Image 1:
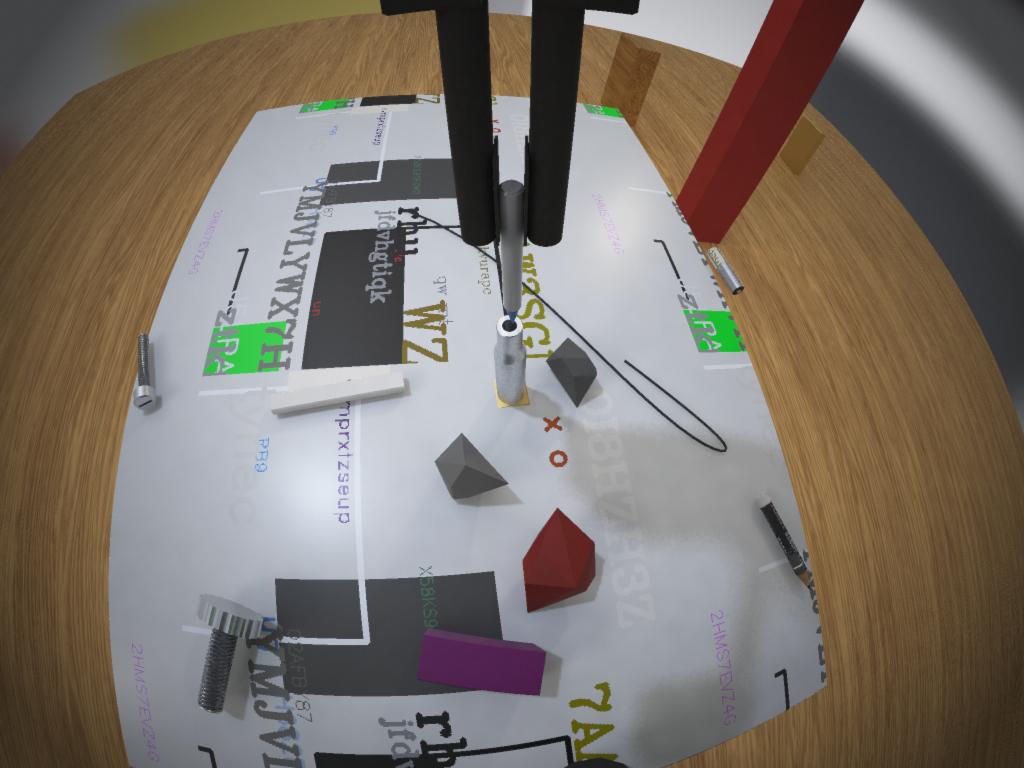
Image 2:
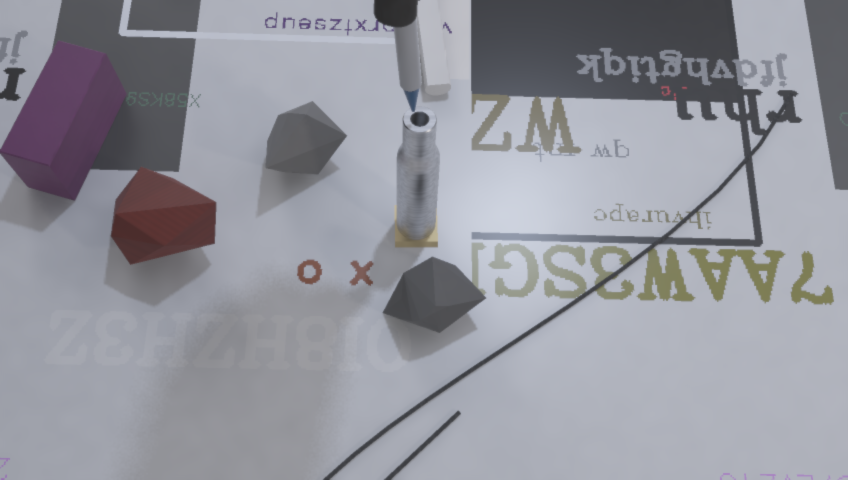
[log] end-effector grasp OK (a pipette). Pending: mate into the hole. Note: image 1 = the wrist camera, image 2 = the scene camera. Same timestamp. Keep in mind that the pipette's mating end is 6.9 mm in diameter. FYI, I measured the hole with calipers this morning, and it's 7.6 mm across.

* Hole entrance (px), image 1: [509, 325]
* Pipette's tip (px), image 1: [512, 322]
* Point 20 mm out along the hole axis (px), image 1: [509, 301]
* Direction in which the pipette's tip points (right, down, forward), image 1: [0.01, 0.37, 0.93]
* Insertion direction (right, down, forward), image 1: [0.01, 0.44, 0.90]
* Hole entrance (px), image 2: [419, 119]
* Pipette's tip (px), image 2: [413, 110]
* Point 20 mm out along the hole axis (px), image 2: [420, 85]
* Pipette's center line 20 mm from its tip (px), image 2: [410, 76]
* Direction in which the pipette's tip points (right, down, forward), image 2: [0.05, 0.52, 0.85]
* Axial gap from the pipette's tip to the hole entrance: 7 mm
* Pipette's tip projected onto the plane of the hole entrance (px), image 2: [413, 121]
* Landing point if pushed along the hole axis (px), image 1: [512, 329]

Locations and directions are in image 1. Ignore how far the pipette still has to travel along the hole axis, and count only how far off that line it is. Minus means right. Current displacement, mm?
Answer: -1 mm

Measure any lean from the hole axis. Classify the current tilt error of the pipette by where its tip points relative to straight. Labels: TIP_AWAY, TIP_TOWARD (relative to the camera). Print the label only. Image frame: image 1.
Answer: TIP_AWAY

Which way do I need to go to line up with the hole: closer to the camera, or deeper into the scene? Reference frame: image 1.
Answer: Deeper into the scene.

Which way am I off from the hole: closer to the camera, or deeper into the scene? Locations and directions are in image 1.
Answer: Closer to the camera.
